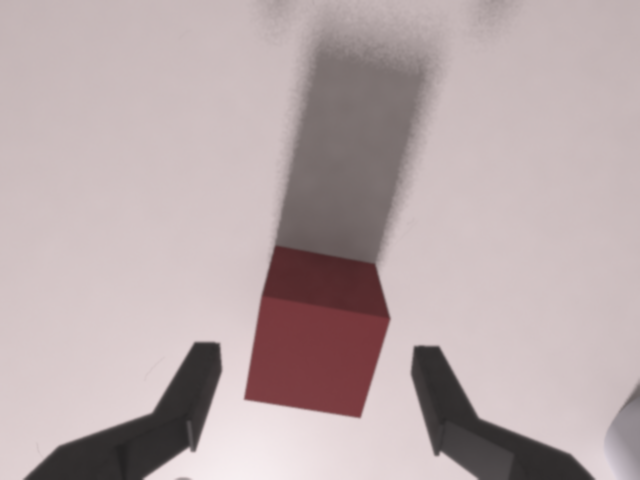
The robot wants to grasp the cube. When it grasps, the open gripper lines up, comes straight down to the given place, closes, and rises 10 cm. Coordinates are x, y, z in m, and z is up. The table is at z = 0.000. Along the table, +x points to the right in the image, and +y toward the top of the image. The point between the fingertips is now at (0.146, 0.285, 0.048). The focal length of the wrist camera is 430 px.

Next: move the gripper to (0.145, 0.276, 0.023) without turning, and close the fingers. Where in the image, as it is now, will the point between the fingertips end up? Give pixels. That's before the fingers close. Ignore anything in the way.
(313, 333)

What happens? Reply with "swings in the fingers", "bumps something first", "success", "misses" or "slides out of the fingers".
success
